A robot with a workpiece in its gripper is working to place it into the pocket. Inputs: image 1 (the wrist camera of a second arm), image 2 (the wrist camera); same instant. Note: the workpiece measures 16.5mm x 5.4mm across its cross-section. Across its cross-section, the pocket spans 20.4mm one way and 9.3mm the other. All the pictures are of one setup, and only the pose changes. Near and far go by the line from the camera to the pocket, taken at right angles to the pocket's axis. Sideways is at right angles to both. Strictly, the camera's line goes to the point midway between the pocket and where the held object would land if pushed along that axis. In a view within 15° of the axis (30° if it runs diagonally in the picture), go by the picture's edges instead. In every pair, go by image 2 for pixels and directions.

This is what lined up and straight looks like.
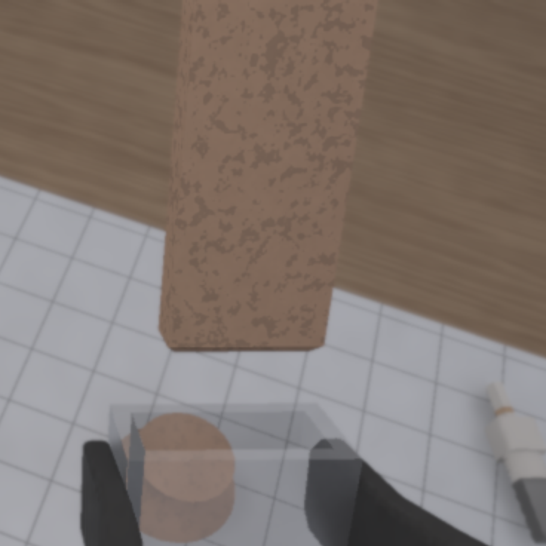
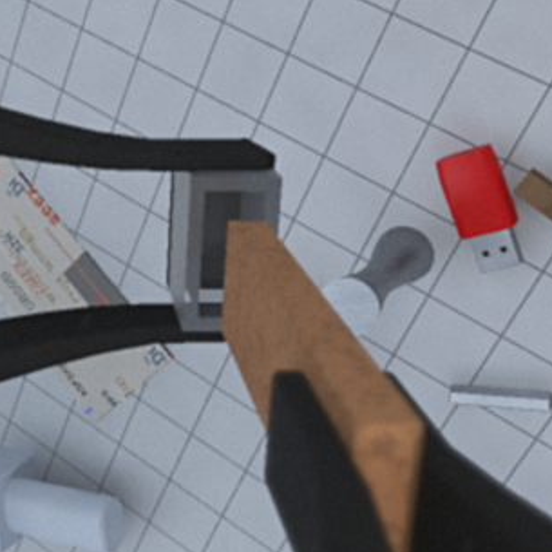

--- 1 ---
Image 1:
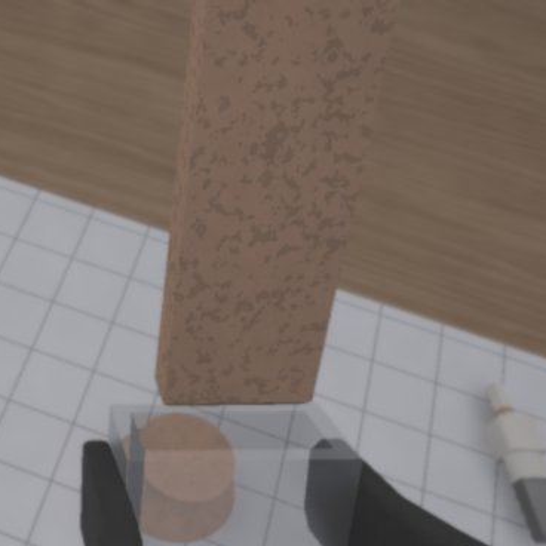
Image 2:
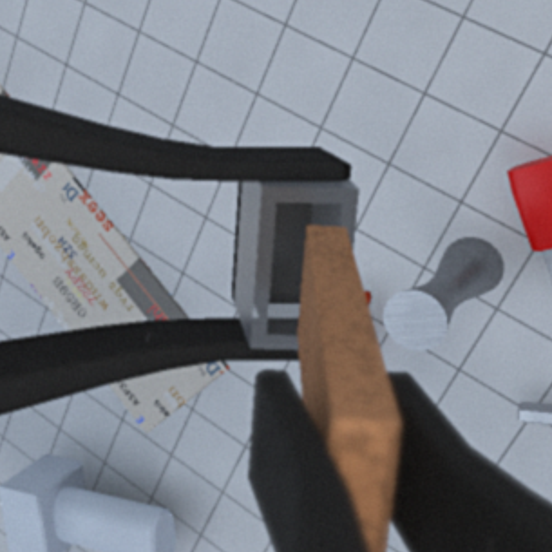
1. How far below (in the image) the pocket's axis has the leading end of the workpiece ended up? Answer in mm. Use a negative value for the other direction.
0

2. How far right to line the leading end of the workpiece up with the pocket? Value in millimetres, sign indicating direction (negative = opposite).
-2

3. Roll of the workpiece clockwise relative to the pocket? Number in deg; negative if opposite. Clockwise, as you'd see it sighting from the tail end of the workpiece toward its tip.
0.0
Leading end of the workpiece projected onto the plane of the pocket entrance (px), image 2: [317, 273]
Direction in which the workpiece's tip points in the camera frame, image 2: [0.22, -0.28, 0.94]
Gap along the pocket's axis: 3 mm

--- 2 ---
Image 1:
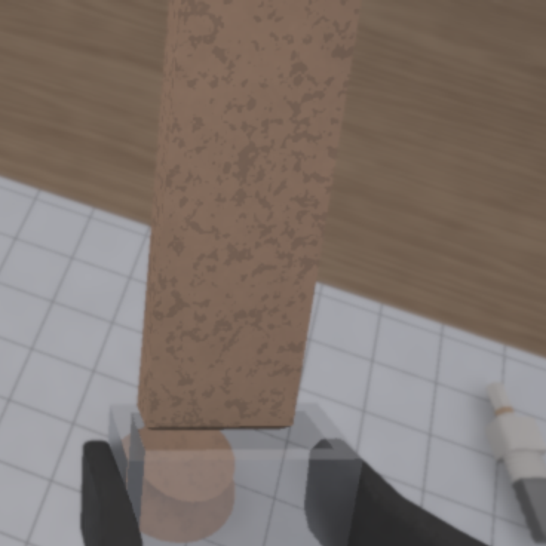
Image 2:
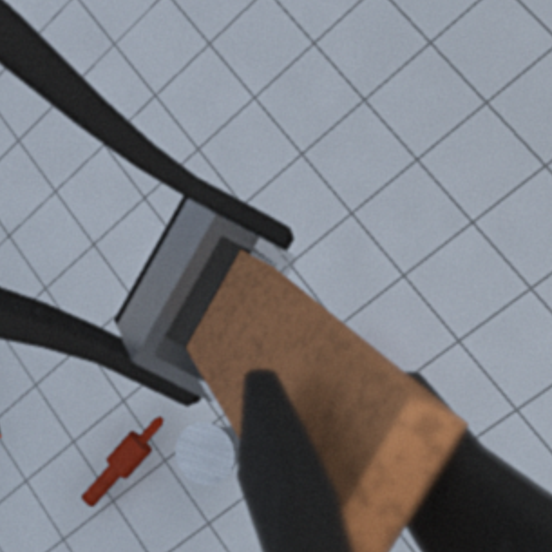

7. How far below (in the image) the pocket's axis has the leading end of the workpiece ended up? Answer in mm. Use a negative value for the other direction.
-1

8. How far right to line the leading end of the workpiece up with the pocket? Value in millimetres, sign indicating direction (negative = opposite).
-2

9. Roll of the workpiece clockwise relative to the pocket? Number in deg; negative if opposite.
-0.9
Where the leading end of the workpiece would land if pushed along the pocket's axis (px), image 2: [227, 305]
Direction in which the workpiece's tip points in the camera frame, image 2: [-0.01, -0.20, 0.98]
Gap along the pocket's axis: 0 mm
